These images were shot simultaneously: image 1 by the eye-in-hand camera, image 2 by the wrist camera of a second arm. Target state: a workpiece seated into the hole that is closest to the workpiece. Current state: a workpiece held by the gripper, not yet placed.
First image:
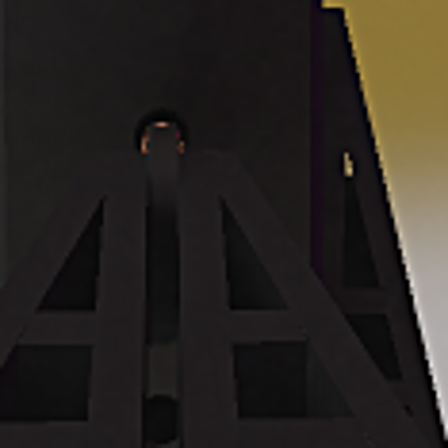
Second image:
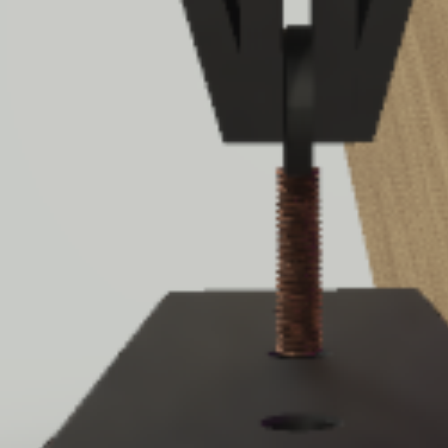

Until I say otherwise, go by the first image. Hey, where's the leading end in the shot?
(162, 140)
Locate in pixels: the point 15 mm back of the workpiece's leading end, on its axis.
(162, 202)
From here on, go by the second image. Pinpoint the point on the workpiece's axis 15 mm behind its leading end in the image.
(298, 176)
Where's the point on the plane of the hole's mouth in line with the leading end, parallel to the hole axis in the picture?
(299, 354)
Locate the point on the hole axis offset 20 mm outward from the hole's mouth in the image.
(297, 119)
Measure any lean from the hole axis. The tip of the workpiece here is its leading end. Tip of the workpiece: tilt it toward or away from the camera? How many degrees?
Toward, 5°
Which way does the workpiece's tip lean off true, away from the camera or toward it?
Away
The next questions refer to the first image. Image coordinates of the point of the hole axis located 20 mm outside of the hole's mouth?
(162, 198)
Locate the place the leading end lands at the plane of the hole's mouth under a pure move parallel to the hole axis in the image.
(162, 139)
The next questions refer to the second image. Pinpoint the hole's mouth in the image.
(299, 353)
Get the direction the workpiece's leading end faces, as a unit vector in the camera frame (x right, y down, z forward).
[0.01, 1.00, 0.03]
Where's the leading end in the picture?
(299, 351)
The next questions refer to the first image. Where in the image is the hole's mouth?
(162, 136)
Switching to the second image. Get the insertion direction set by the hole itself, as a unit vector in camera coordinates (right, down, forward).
[0.01, 1.00, -0.06]
